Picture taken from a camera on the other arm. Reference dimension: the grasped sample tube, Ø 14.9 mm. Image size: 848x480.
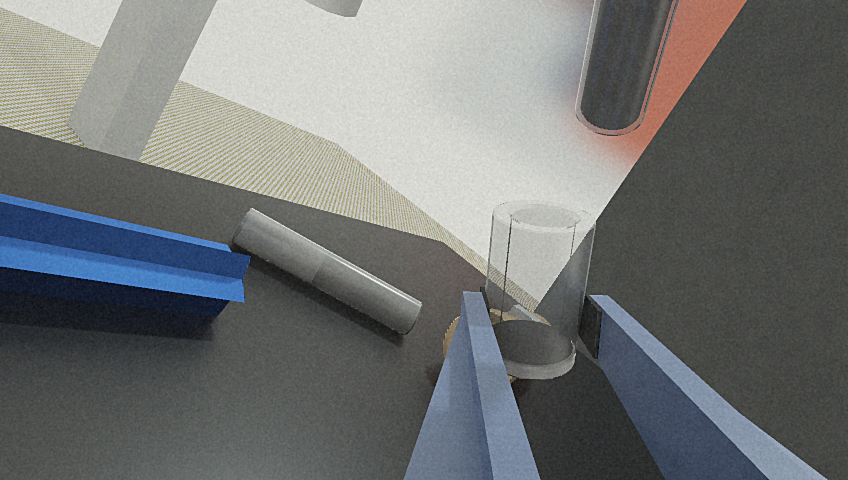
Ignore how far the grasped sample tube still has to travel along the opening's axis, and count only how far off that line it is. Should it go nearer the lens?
No
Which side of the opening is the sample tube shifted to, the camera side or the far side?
The camera side, 2.4 mm.
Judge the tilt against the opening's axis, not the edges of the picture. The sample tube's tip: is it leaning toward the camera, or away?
away
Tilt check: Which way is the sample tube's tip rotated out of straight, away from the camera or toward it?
The tip is rotated 30° away from the camera.
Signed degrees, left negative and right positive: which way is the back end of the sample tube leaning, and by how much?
+2°
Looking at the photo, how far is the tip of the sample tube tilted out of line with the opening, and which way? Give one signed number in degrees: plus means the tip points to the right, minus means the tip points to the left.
-2°
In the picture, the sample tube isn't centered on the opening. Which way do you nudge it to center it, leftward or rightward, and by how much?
Leftward, 11.3 mm
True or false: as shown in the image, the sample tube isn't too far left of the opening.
True
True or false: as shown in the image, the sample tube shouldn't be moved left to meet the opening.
False
